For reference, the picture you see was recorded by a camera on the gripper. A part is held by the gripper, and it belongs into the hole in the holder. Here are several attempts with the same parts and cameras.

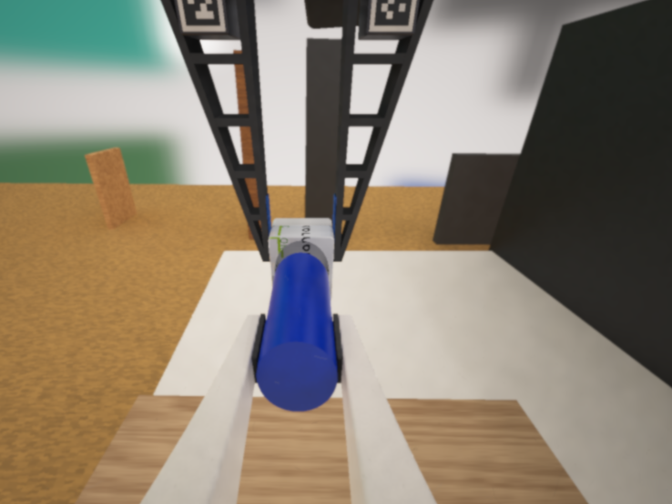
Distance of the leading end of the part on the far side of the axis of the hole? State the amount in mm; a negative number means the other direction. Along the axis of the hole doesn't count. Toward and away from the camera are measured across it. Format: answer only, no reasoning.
0.0
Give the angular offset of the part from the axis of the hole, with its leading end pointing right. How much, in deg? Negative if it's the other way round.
0.0
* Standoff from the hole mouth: 10.5 mm

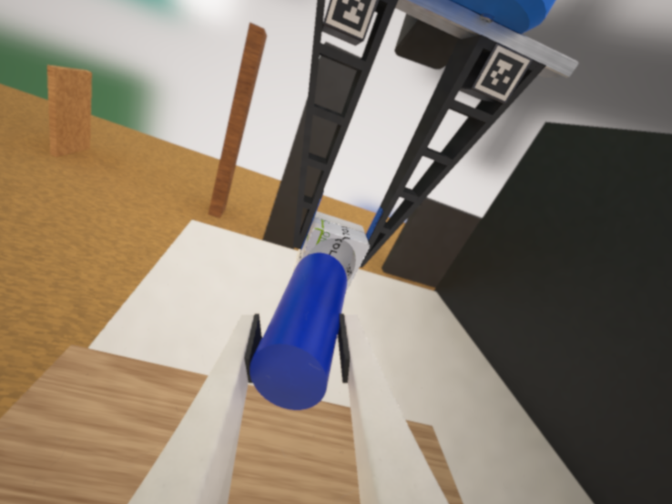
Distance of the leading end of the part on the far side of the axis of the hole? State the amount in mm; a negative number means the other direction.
-5.1
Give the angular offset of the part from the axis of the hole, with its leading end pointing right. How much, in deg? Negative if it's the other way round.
12.9
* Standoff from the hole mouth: 22.0 mm

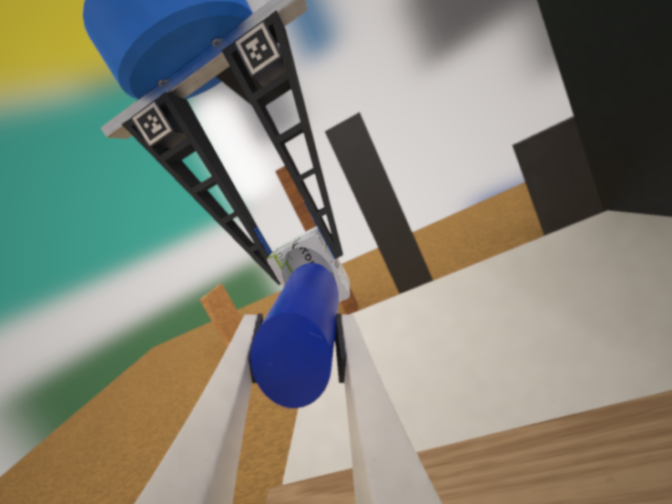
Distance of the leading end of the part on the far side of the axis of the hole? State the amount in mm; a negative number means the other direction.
1.5
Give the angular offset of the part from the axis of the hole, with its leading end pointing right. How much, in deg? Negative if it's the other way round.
1.2
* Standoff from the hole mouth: 19.2 mm

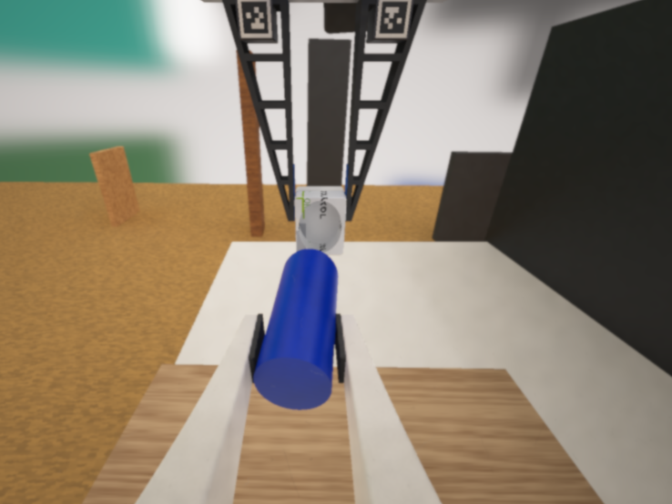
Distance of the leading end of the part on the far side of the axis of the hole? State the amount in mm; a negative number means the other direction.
-1.5
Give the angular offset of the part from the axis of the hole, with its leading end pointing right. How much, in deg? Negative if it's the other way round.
6.8
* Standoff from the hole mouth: 60.0 mm

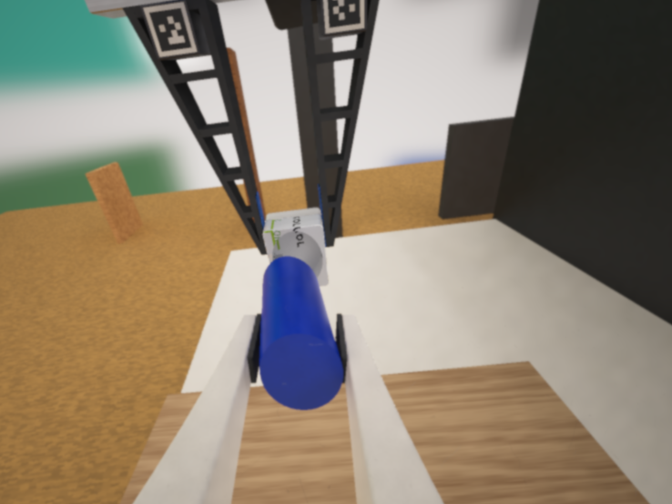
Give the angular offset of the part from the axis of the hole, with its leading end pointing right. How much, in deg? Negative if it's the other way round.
-4.8
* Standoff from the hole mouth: 25.4 mm

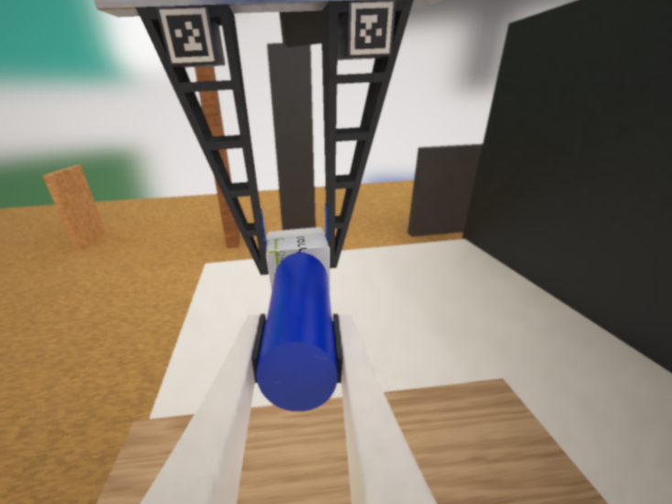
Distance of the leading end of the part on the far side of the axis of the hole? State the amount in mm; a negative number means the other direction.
-7.5
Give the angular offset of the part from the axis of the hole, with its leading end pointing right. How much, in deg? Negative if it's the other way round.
6.2
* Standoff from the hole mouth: 12.5 mm

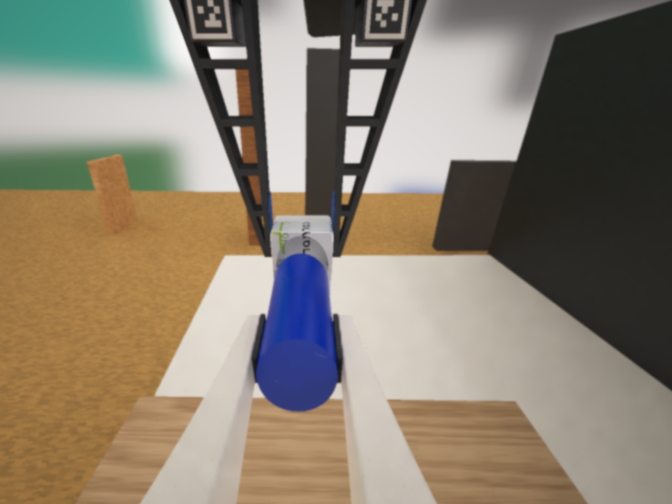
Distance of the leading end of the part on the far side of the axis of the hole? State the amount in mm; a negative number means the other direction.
-0.1
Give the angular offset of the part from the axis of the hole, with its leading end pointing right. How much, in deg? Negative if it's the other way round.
0.0
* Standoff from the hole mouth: 17.8 mm
